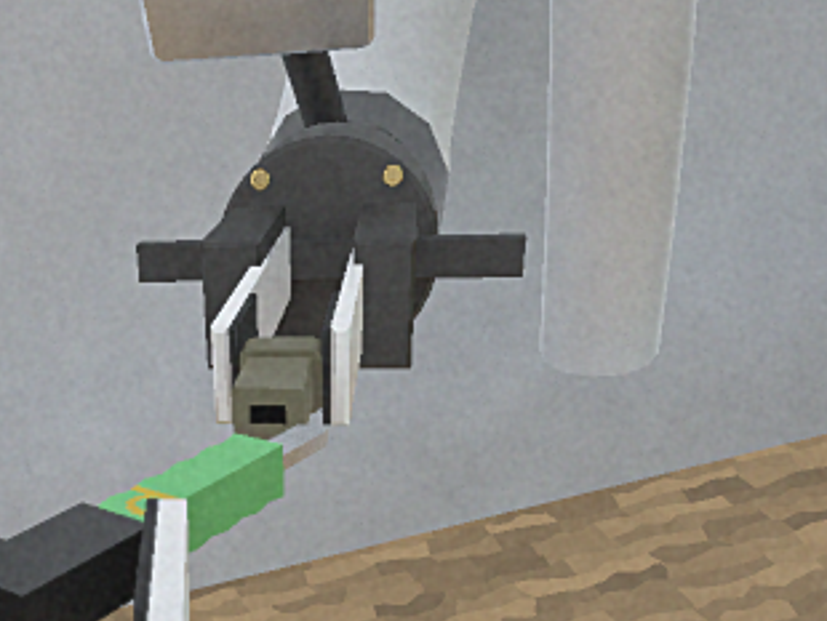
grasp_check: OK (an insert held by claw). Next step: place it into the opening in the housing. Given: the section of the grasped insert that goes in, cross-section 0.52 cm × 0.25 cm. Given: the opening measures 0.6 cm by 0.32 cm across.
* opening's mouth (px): [267, 414]
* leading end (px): [320, 430]
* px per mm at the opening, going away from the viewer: 5.8
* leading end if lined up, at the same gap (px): [262, 429]
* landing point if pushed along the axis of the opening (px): [323, 416]
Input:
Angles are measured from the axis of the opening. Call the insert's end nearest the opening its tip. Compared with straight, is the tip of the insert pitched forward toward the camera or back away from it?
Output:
The tip is pitched forward toward the camera.
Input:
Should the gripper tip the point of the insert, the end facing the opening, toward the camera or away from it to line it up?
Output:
Away from it
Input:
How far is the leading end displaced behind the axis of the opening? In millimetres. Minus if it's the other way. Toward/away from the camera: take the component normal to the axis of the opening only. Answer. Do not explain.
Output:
-2.5
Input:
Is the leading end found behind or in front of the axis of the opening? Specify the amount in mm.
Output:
in front, 2.5 mm
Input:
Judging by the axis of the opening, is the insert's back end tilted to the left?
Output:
yes
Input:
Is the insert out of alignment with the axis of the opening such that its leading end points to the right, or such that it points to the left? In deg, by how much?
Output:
right, 27.7°
